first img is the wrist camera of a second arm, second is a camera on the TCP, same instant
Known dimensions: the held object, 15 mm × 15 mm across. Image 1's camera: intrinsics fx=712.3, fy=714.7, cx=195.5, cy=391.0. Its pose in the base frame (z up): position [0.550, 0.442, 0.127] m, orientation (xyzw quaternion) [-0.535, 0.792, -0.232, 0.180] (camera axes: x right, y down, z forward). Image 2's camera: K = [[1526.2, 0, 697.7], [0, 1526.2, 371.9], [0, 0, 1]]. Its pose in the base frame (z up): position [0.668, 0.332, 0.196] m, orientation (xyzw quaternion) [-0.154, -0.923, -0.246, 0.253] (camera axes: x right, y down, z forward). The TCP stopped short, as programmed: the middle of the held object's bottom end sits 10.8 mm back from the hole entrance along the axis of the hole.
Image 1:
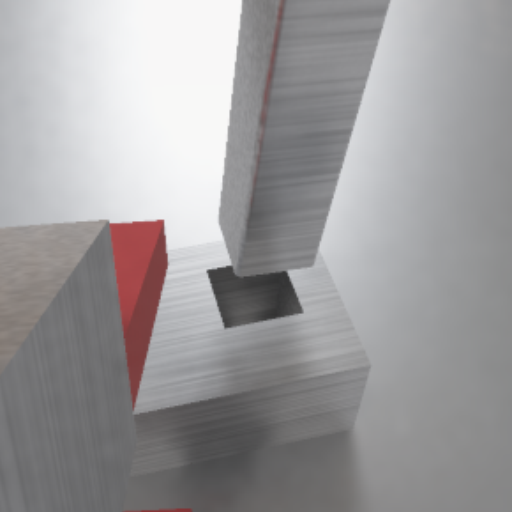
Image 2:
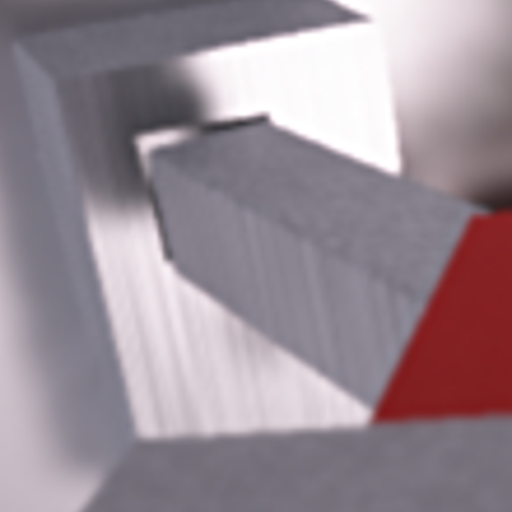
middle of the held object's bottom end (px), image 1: [265, 241]
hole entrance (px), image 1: [253, 290]
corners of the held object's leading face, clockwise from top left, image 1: [216, 217], [292, 207], [315, 266], [236, 277]
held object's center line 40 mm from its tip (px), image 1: [304, 38]
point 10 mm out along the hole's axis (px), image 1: [255, 254]
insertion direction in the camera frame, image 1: [0.04, 0.56, 0.83]
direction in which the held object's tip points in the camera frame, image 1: [-0.05, 0.52, 0.85]
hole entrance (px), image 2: [217, 187]
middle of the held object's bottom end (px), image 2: [226, 198]
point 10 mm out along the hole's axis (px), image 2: [244, 212]
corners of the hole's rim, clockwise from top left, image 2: [137, 137], [270, 110], [291, 232], [164, 264]
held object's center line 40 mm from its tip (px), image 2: [386, 286]
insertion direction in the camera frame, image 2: [-0.54, -0.38, 0.75]
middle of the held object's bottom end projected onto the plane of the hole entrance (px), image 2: [198, 171]
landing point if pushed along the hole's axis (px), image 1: [262, 281]

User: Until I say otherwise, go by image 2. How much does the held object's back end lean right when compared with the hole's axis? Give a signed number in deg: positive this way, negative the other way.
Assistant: 4

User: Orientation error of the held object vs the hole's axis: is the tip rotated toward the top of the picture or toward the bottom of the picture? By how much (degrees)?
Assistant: down, 5°

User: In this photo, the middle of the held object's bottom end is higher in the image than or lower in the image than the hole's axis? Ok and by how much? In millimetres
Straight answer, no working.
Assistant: higher, 2.3 mm
